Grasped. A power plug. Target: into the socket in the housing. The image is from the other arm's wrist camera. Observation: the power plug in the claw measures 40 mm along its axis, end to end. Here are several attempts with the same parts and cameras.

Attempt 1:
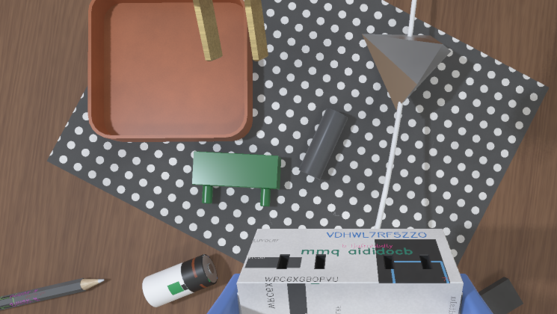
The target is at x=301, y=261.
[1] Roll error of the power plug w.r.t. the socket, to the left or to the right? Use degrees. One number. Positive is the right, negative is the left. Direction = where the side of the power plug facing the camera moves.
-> -11
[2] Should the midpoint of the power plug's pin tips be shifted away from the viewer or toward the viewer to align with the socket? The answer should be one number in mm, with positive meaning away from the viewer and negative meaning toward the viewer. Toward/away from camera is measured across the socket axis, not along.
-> 2.2
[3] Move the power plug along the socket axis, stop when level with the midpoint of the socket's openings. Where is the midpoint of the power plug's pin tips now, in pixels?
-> x=264, y=270
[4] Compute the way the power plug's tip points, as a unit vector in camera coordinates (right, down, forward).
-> [0.04, 0.87, 0.49]

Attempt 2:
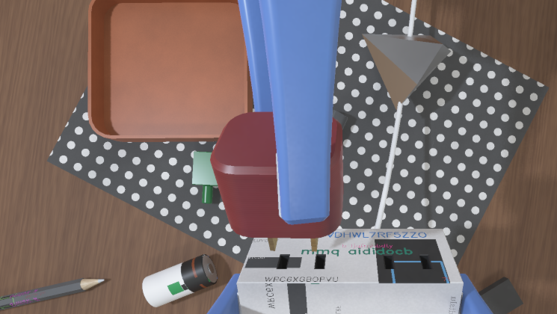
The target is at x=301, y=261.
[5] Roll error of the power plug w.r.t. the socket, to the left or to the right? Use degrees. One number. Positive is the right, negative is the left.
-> -1
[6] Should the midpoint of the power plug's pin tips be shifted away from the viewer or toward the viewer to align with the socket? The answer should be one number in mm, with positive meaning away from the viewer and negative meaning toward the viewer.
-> 8.0
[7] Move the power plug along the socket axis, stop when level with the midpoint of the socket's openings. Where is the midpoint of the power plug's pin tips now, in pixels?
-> x=297, y=276
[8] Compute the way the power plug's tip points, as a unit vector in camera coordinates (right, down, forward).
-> [0.00, 0.73, 0.68]

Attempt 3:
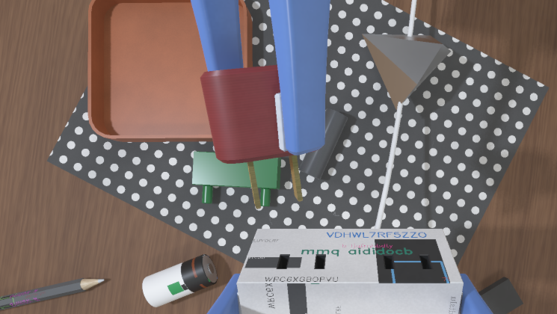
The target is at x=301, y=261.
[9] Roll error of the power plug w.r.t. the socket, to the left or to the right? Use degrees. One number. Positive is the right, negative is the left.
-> 18
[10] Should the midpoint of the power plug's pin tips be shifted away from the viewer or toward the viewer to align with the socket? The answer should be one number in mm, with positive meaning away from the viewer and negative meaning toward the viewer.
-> 1.6
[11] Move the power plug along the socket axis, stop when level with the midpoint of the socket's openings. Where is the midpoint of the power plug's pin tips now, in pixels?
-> x=284, y=266
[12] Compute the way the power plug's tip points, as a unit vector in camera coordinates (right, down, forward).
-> [0.09, 0.95, 0.31]

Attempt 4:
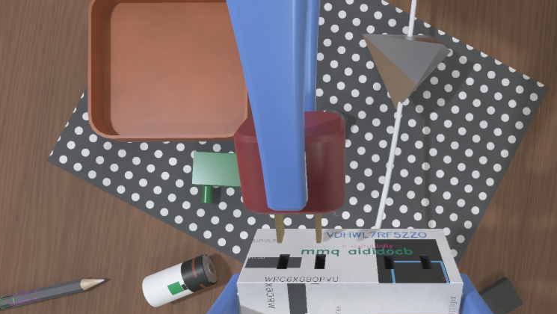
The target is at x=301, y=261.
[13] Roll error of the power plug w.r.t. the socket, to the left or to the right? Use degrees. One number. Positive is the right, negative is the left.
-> 0
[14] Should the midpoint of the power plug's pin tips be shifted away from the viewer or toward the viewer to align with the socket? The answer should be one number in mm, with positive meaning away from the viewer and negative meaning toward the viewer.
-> 0.0
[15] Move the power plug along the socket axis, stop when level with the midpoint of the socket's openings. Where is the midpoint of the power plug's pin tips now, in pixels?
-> x=301, y=261
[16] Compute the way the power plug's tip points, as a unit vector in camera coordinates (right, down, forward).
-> [0.00, 0.88, 0.47]
